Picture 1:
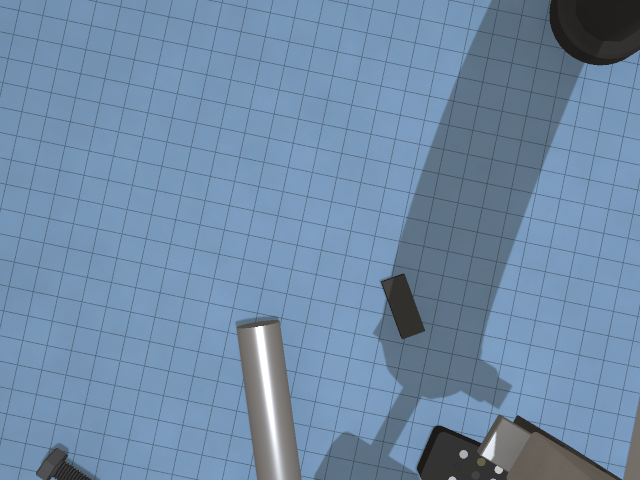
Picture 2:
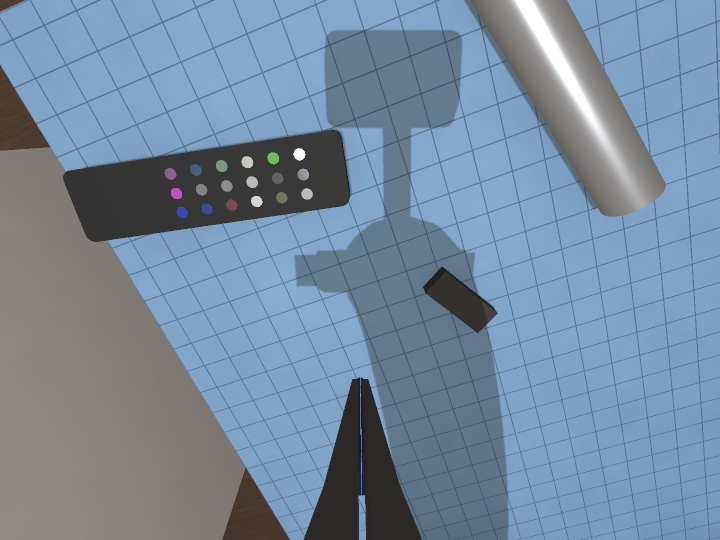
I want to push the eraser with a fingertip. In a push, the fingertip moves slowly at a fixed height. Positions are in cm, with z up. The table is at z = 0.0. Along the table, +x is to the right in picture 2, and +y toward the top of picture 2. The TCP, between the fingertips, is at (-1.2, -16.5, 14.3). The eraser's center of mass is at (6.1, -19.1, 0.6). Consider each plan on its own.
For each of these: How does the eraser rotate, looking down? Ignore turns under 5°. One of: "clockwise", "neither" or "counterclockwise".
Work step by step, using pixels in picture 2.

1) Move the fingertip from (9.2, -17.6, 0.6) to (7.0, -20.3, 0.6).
Center of mass: (460, 300)
Path: (504, 281) to (470, 315)
Looking along the push, its line passes 1.4 cm left of the center of mass.
Pushing on the left turns it clockwise.
Answer: clockwise

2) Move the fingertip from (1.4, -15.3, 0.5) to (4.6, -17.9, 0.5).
Center of mass: (460, 300)
Path: (396, 251) to (439, 284)
The line of the push goes through the center of mass.
That leaves almost no lever to turn it.
Answer: neither

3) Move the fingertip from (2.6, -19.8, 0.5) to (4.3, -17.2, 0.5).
Center of mass: (460, 300)
Path: (411, 308) to (436, 275)
Looking along the push, its line passes 2.5 cm left of the center of mass.
Pushing on the left turns it clockwise.
Answer: clockwise

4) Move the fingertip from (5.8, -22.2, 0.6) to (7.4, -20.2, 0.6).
Center of mass: (460, 300)
Path: (451, 338) to (475, 314)
Looking along the push, its line passes 1.7 cm right of the center of mass.
Pushing on the right turns it counterclockwise.
Answer: counterclockwise

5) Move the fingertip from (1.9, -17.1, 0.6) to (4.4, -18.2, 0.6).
Center of mass: (460, 300)
Path: (403, 275) to (436, 289)
The line of the push goes through the center of mass.
That leaves almost no lever to turn it.
Answer: neither

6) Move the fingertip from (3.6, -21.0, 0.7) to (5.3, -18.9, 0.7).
Center of mass: (460, 300)
Path: (423, 325) to (449, 298)
Looking along the push, its line passes 0.8 cm left of the center of mass.
Pushing on the left turns it clockwise.
Answer: clockwise
